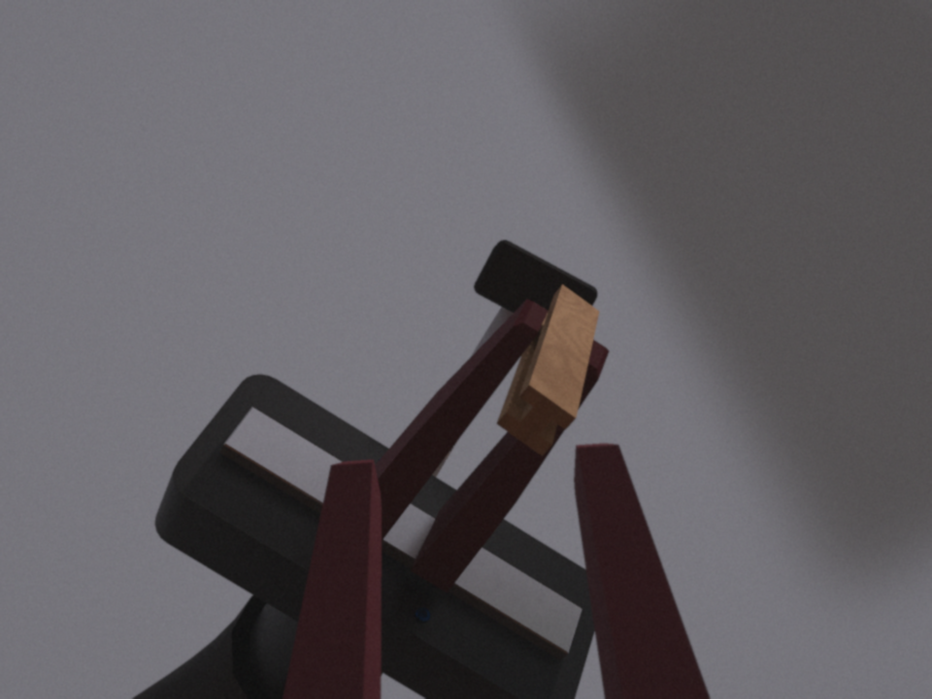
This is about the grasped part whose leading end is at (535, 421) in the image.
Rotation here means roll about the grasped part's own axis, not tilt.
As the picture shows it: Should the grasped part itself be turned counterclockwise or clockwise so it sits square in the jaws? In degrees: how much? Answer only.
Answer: Counterclockwise, 4°

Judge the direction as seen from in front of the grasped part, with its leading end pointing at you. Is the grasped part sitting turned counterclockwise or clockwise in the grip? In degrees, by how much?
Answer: Clockwise, 4°
